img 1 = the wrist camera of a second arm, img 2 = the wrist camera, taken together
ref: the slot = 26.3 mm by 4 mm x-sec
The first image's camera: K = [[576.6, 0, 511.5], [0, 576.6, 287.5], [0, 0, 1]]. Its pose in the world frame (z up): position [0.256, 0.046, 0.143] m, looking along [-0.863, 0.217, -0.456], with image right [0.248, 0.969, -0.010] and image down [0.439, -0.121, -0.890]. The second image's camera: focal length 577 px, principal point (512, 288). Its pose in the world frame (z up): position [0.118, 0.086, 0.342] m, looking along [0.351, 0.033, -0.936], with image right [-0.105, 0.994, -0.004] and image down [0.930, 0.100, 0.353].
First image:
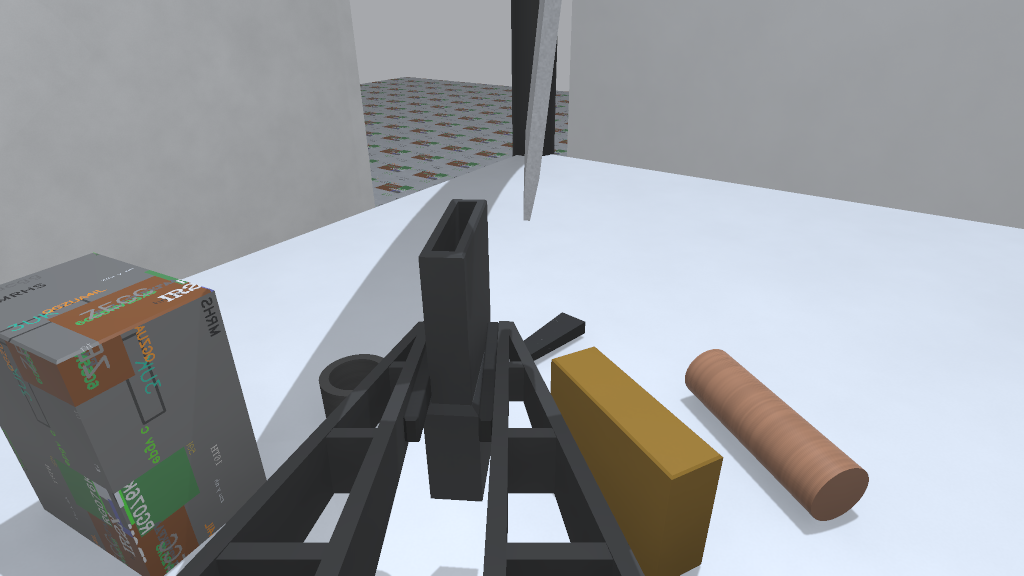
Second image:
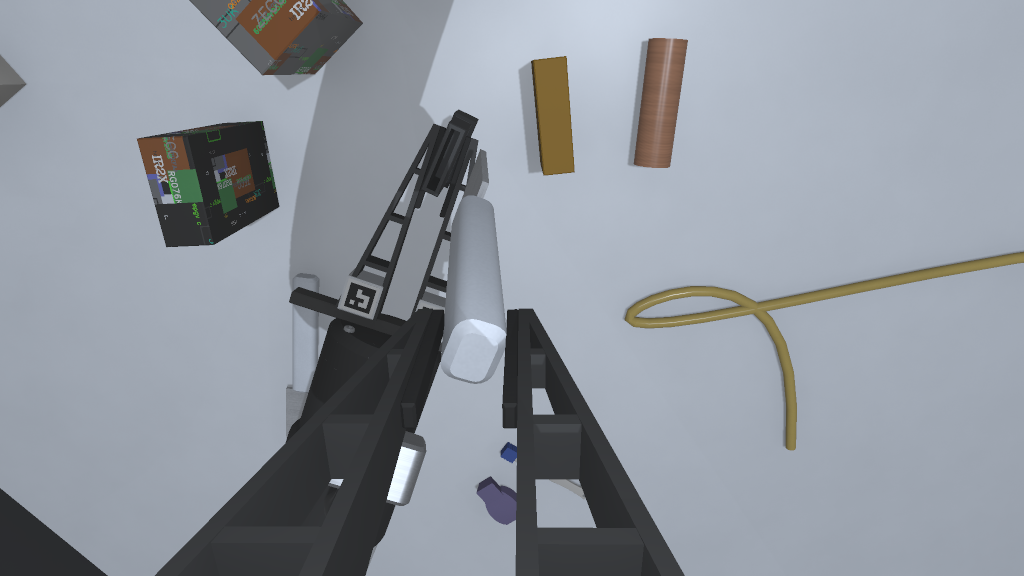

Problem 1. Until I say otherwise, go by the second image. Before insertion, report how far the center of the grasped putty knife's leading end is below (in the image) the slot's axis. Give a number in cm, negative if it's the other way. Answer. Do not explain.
+0.47

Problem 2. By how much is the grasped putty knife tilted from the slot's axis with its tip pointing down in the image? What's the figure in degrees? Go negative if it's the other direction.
-7

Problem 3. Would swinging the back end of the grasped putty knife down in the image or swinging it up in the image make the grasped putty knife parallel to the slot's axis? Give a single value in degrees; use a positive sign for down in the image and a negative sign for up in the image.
-7

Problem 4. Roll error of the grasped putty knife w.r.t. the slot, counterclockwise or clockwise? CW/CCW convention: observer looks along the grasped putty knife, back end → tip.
counterclockwise

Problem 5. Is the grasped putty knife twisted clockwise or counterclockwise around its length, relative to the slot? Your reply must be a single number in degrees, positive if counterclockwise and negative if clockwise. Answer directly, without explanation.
+4

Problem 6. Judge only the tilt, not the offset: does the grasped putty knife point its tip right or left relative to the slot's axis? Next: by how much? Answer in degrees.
4 degrees left

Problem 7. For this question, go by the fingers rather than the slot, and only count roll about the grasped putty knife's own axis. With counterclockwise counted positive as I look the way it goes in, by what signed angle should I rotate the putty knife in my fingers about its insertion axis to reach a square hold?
22°

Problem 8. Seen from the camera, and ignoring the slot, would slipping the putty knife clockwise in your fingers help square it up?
No
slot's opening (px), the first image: (456, 223)
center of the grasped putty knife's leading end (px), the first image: (526, 195)
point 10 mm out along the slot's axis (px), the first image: (453, 170)
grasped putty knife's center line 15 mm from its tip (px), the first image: (536, 112)
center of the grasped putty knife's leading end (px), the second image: (472, 174)
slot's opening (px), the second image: (443, 160)
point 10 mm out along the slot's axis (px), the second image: (440, 164)
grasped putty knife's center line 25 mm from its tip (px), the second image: (472, 193)
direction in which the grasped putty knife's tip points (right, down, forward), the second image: [-0.06, -0.46, 0.89]
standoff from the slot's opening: 0.53 cm
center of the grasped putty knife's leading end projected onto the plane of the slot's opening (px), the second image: (473, 172)
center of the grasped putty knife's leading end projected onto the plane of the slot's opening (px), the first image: (526, 223)

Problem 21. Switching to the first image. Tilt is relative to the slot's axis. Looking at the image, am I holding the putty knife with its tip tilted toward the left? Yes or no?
Yes

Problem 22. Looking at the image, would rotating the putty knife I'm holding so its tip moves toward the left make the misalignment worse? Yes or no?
Yes
